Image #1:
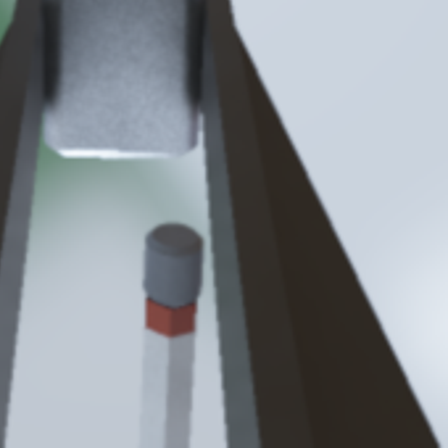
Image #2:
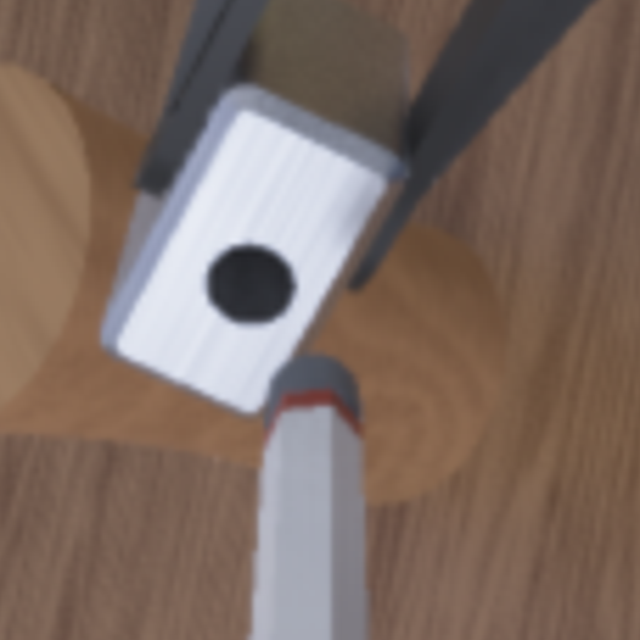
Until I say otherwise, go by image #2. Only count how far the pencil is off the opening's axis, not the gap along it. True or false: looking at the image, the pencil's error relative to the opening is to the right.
True
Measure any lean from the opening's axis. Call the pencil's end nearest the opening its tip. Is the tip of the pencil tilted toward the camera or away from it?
away
